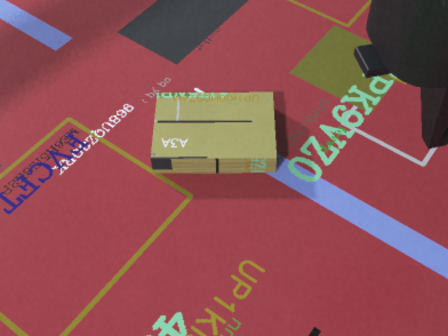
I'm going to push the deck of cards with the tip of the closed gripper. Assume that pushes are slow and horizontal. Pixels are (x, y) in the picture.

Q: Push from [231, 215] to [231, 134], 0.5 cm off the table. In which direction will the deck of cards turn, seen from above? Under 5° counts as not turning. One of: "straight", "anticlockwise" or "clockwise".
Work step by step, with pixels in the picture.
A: In the picture, it goes mostly up.
The center of mass is at [214, 131].
The push's line passes right of the center of mass.
Pushing up, right of the center of mass, turns it counterclockwise.
Answer: anticlockwise
